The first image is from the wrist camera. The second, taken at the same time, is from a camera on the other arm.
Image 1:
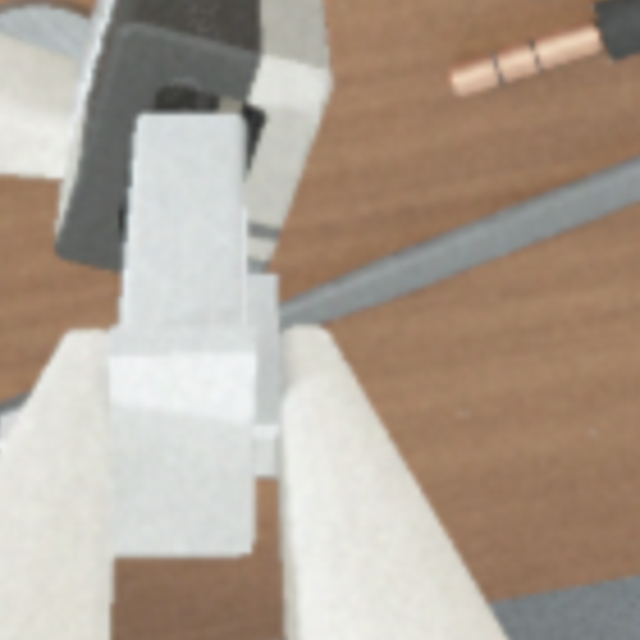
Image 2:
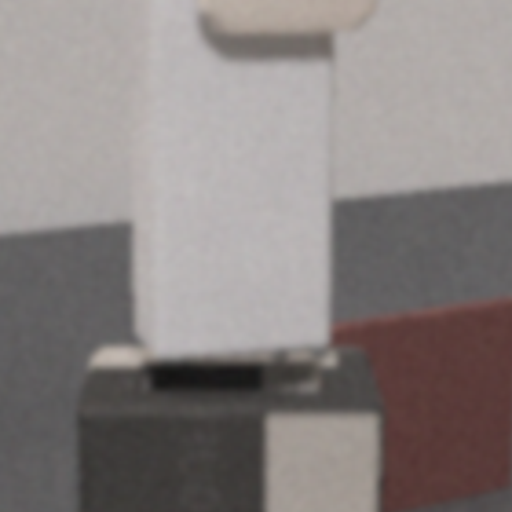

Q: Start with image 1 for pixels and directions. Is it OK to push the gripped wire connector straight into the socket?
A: No. Roll the gripped wire connector 16° clockwise, as seen from its tail end. Then push it straight in.
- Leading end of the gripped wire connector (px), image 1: (190, 187)
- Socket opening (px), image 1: (191, 170)
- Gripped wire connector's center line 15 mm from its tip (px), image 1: (185, 354)
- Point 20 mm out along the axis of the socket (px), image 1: (187, 398)
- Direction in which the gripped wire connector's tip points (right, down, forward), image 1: [-0.06, -0.45, 0.89]
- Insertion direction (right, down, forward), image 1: [-0.07, -0.45, 0.89]
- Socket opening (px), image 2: (231, 374)
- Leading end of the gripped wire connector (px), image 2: (231, 342)
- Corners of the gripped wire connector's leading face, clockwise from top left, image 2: (133, 335), (298, 323), (332, 350), (158, 363)
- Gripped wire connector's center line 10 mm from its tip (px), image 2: (231, 146)
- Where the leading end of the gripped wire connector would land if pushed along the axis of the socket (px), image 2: (231, 374)
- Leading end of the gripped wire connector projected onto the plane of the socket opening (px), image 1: (191, 170)
